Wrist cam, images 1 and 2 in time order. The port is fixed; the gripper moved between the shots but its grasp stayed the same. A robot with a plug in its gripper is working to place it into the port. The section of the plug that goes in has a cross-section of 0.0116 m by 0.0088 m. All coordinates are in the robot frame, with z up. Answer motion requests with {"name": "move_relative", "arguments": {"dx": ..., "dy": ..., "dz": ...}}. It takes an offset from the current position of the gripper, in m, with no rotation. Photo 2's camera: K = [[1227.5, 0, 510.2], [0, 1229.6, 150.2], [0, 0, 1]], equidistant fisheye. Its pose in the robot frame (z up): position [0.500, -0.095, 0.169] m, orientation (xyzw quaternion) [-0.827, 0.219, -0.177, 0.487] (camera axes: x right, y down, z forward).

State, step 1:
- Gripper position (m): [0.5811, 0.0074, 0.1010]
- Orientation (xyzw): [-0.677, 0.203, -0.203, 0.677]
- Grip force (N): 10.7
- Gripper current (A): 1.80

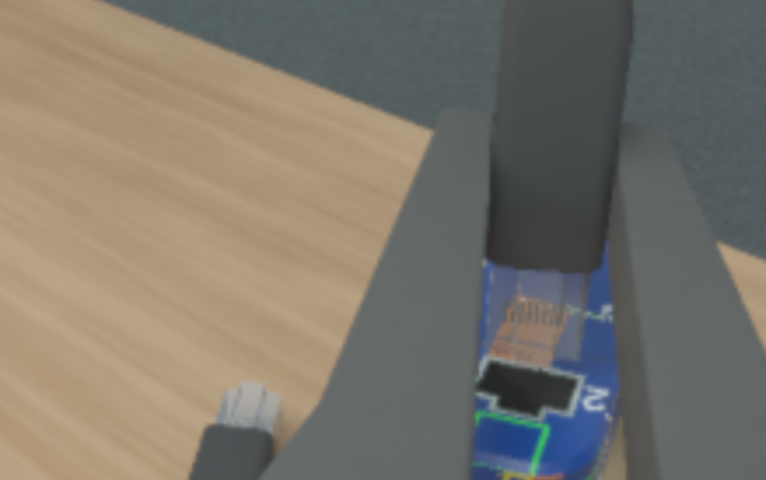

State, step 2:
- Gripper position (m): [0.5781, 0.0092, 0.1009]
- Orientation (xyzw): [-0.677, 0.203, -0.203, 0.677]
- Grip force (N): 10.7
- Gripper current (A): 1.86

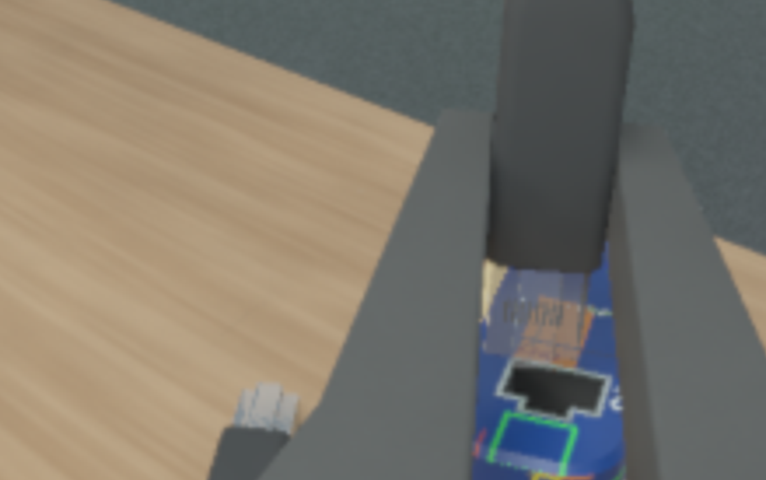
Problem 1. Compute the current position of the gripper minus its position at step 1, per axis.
[-0.0030, 0.0018, -0.0001]
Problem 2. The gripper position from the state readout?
[0.5781, 0.0092, 0.1009]
